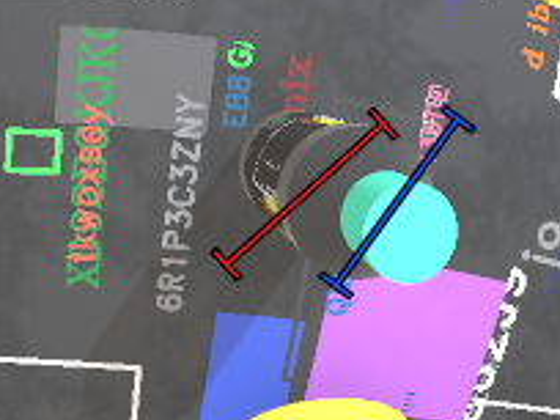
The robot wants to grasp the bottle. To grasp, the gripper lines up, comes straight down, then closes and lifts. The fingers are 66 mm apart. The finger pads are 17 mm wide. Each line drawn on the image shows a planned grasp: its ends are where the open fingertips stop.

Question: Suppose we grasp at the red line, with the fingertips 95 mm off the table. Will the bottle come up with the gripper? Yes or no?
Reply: No
